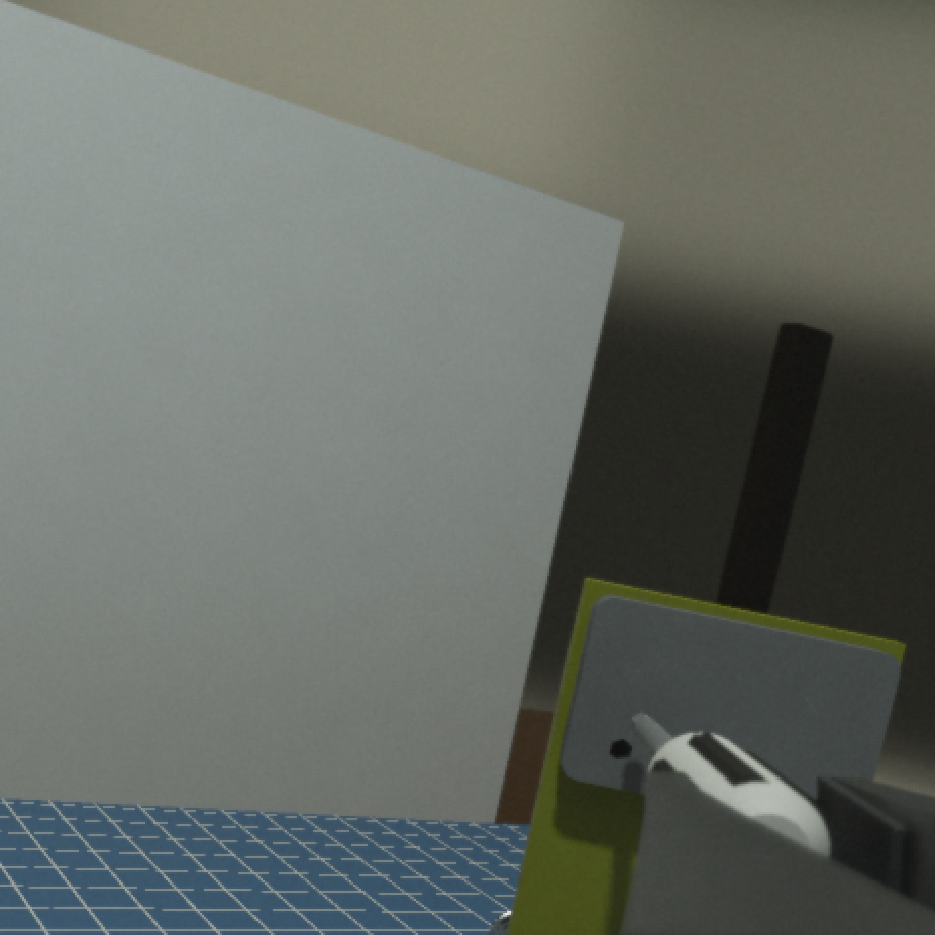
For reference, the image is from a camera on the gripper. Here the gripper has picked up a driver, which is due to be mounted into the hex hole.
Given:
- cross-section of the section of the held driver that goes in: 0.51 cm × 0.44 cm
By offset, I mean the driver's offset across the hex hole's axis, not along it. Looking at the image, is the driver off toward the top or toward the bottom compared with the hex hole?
It's off toward the top of the image.
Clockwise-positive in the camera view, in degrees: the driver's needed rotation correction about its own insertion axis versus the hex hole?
10°
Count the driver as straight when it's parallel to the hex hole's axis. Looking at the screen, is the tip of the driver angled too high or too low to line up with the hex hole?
Too low
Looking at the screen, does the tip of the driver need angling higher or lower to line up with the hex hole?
Higher
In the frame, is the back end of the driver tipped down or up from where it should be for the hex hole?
up
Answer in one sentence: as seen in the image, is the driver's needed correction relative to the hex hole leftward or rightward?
Its needed correction is leftward.
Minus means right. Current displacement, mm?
-3.5 mm
